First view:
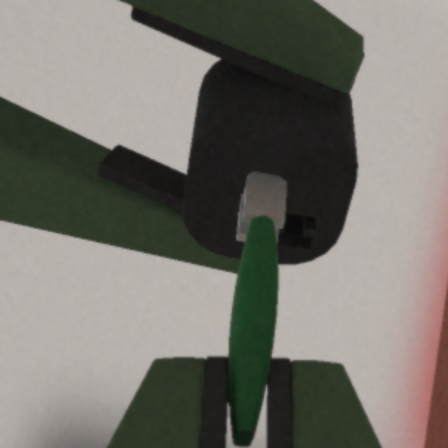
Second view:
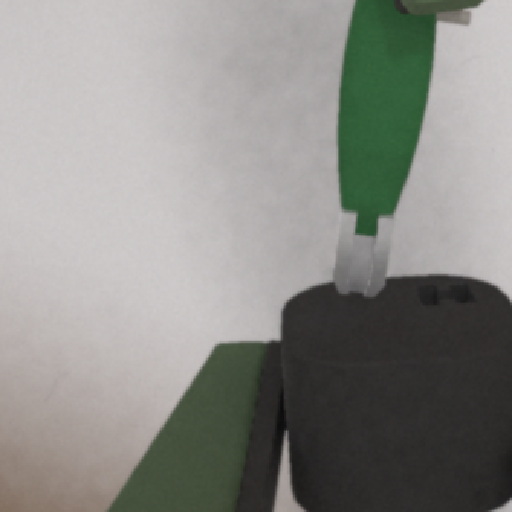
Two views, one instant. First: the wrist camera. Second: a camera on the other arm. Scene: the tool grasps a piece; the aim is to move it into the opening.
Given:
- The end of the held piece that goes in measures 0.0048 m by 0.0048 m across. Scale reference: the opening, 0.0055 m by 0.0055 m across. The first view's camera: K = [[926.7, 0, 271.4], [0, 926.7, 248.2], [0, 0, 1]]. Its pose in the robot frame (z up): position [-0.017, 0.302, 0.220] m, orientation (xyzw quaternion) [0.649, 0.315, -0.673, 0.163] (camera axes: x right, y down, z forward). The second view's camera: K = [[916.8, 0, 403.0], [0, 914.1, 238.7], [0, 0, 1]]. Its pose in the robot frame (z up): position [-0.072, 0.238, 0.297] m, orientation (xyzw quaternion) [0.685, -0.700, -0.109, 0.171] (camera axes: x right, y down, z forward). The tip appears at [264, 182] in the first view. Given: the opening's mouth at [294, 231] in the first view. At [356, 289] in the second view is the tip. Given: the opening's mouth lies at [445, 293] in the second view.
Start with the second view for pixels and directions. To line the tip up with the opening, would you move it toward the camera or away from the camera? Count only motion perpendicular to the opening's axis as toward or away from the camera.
away

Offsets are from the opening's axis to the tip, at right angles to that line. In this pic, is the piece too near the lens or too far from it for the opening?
Too near

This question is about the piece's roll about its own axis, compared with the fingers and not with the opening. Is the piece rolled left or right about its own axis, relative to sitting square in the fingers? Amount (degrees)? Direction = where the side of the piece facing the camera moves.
11° left

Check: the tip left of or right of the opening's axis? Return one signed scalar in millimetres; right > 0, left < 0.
-9

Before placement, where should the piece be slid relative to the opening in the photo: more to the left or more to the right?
It should be slid more to the right.

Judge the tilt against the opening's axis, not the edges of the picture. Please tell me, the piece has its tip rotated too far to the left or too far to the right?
Too far to the left.
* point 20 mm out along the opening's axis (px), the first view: [295, 338]
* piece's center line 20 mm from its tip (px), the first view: [253, 312]
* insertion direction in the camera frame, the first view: [0.02, -0.64, 0.77]
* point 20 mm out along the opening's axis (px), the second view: [443, 100]
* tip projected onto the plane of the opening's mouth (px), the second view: [357, 320]
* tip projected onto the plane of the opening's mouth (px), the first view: [264, 167]

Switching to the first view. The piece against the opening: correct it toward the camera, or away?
away
